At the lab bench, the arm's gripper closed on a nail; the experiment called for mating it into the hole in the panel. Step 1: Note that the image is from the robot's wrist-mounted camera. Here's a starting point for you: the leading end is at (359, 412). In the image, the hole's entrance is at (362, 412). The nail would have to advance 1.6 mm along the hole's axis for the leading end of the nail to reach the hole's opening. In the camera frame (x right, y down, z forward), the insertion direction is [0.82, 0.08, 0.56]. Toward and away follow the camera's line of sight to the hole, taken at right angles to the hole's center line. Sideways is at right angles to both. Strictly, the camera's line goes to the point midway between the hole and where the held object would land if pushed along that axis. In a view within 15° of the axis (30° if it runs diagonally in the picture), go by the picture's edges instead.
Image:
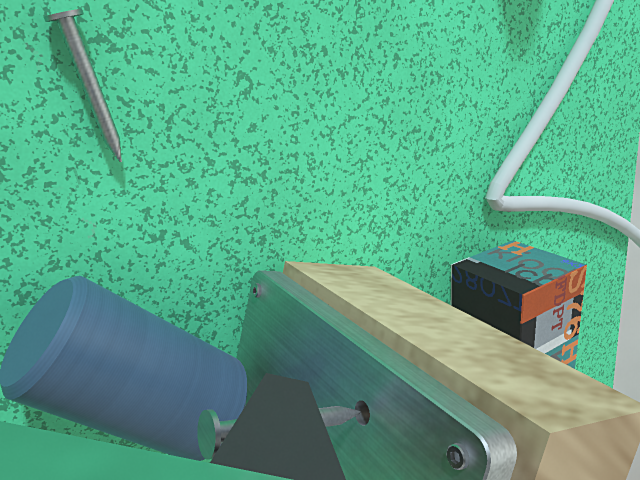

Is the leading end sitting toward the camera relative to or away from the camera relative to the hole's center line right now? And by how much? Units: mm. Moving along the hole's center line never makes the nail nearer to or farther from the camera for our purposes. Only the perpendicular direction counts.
toward, 1.3 mm
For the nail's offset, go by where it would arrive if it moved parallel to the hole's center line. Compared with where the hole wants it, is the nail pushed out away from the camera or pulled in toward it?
Pulled in
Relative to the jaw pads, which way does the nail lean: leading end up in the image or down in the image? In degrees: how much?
up, 0.1°
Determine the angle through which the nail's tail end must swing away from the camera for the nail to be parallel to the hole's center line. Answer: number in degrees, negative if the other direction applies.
0.0
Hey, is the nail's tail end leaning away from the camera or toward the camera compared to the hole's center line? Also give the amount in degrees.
0.0°
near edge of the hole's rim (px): (369, 411)
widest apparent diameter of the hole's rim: 25 px
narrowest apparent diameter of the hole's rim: 15 px
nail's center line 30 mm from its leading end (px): (223, 431)
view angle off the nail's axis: 51.9°
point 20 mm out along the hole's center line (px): (278, 425)
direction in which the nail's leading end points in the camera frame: [0.82, 0.08, 0.56]
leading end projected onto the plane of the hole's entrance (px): (365, 411)
